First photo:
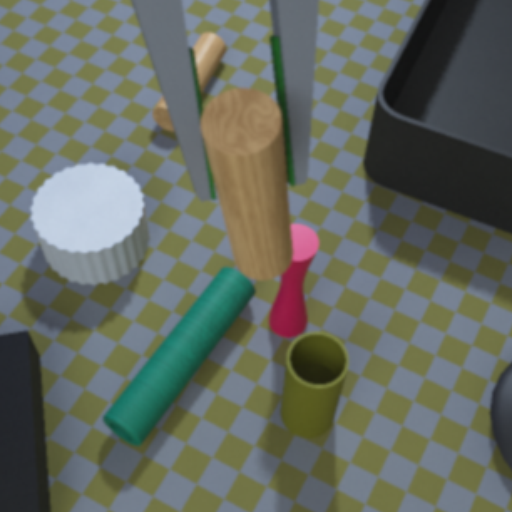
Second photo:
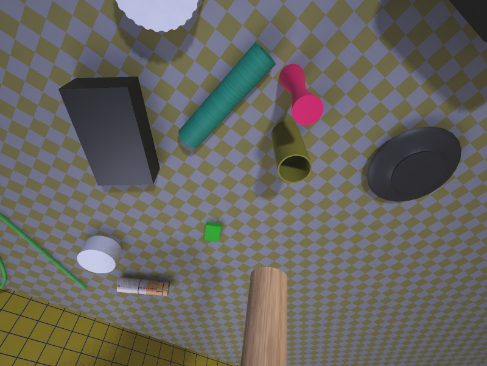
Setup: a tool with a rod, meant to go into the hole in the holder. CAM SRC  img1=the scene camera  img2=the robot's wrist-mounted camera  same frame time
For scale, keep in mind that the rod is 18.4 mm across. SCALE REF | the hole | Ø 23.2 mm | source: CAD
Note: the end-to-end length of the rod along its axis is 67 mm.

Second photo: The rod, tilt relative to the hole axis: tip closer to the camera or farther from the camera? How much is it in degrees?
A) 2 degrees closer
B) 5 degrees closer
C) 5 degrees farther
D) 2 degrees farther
B
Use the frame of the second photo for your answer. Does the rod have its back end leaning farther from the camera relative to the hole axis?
yes
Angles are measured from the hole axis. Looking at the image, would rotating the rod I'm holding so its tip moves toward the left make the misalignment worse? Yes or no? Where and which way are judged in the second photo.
No
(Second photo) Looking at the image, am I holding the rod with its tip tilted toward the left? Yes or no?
No
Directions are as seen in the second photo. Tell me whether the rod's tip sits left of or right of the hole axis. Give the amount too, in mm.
26.3 mm left
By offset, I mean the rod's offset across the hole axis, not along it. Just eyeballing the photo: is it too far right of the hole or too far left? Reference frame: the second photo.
It's too far left.
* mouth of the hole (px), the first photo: [317, 359]
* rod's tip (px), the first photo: [263, 252]
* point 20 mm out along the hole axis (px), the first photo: [322, 336]
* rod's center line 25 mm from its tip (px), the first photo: [256, 212]
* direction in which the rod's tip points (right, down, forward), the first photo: [0.07, 0.40, 0.91]
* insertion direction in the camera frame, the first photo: [-0.03, 0.52, 0.85]
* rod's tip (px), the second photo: [268, 276]
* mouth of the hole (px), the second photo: [294, 169]
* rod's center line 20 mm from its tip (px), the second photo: [266, 317]
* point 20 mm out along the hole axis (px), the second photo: [299, 185]
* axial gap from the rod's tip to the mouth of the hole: 90.3 mm
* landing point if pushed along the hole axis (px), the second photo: [259, 174]
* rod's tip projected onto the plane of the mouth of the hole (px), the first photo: [257, 378]
